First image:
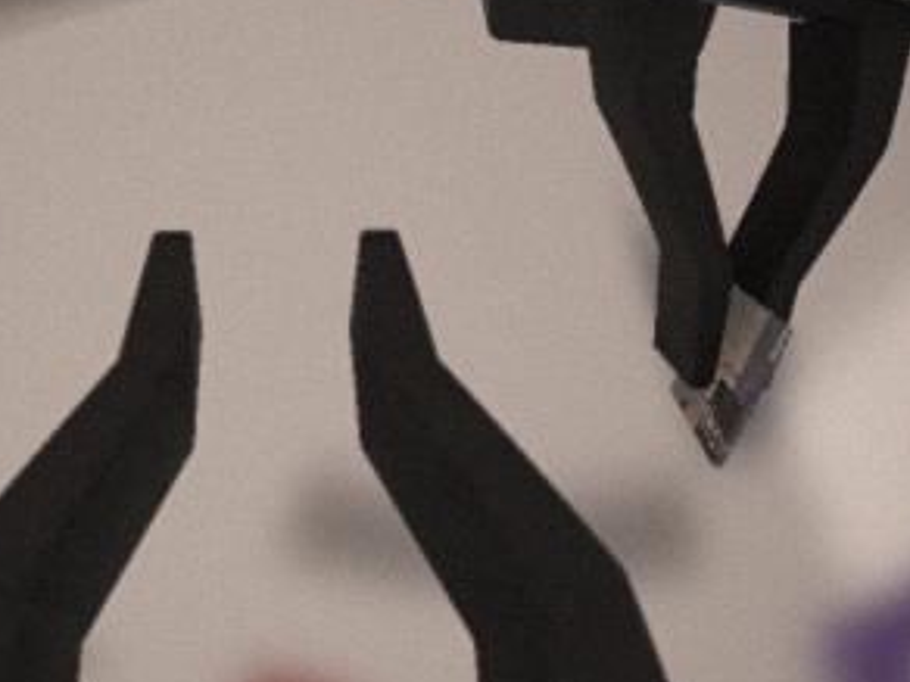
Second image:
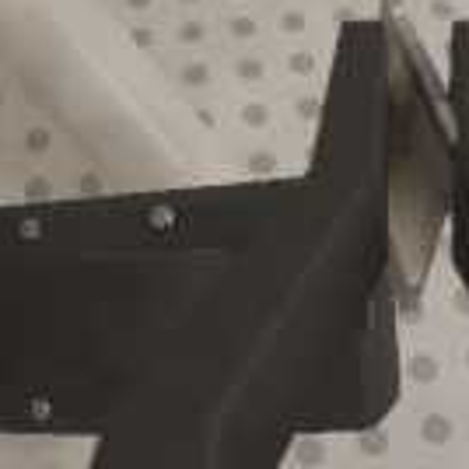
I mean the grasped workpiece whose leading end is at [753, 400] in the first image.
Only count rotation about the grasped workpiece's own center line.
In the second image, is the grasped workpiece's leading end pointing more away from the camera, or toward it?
away
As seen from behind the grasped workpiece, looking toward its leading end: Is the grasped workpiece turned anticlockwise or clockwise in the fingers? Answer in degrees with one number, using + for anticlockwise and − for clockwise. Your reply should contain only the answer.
18
